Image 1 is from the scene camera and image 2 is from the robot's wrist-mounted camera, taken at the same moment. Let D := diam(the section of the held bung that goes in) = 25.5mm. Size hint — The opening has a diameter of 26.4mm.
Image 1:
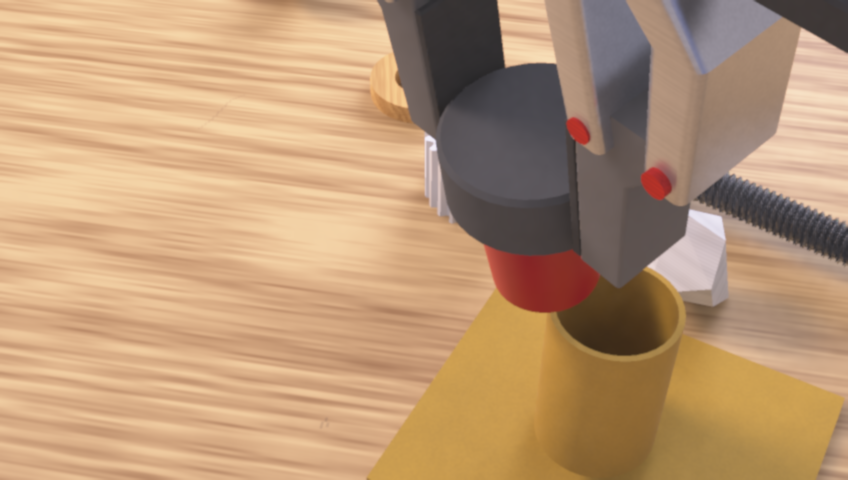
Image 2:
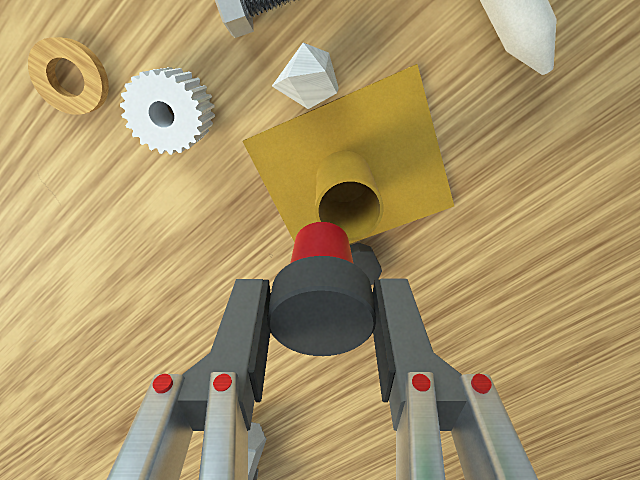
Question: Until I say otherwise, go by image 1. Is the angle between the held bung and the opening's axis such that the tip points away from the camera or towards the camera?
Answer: Away
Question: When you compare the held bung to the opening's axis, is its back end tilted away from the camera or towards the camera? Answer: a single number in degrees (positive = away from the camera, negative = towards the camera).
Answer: -8
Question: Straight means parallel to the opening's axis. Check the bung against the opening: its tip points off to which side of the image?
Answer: Right
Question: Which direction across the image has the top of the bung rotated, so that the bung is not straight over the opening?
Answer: Left
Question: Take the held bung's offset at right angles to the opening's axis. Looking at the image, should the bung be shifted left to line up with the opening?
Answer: No
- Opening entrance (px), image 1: (616, 307)
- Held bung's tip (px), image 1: (546, 268)
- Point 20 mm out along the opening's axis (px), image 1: (629, 242)
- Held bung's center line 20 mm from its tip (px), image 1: (540, 207)
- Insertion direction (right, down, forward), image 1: [0.00, 0.70, 0.72]
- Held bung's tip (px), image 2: (321, 243)
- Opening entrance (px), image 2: (349, 210)
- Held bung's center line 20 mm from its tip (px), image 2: (321, 277)
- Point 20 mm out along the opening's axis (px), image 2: (352, 232)
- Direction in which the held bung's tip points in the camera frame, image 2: [0.01, -0.62, 0.78]
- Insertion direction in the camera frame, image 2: [0.00, -0.48, 0.88]
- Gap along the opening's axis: 9.7 mm
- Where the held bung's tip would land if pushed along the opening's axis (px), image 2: (321, 233)
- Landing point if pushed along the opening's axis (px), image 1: (542, 298)
